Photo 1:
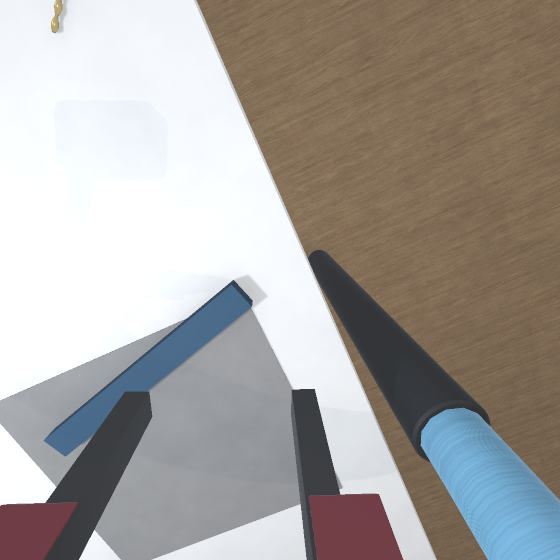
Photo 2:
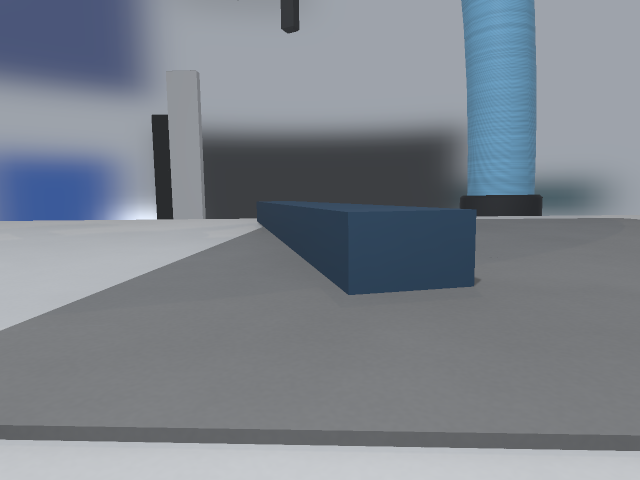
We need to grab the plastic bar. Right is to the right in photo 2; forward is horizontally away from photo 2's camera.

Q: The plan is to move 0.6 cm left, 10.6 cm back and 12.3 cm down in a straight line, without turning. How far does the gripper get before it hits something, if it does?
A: All the way
